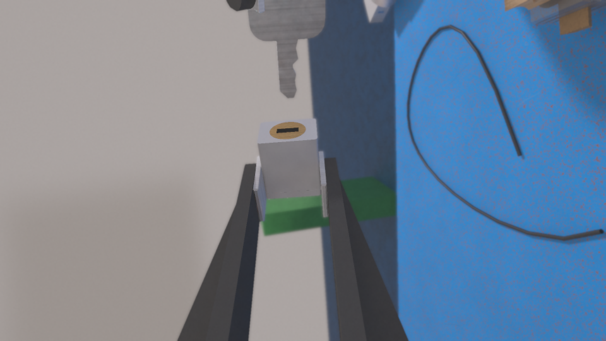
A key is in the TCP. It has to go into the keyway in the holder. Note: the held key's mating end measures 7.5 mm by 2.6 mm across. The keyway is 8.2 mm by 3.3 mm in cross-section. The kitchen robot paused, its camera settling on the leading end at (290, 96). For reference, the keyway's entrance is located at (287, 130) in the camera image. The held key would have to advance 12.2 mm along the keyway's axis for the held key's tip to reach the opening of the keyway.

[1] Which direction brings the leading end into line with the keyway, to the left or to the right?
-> left
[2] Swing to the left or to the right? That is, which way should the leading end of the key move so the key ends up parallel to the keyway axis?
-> right
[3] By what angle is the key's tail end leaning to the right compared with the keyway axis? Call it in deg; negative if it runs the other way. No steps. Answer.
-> 3
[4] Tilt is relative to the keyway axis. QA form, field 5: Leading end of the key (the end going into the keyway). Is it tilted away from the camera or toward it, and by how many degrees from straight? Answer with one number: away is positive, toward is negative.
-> 5°
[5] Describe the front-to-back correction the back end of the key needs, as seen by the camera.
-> Leaning away from the camera
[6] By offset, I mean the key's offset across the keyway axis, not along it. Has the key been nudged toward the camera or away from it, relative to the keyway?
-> Away from it
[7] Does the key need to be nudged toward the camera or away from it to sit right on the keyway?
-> Toward it
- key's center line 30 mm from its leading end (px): (286, 9)
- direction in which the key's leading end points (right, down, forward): [0.02, 0.78, 0.63]
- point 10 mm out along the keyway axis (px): (284, 105)
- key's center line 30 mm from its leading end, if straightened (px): (281, 7)
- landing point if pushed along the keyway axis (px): (293, 126)
